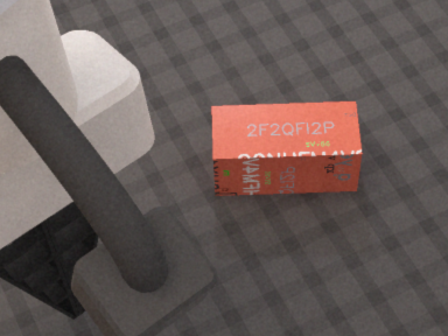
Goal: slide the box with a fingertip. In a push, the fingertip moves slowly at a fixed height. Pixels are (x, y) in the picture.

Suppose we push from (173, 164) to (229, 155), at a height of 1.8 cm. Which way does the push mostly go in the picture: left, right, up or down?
right

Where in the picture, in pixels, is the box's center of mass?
(284, 148)

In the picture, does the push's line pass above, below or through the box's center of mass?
Through it

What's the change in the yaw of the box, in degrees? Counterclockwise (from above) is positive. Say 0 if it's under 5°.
0
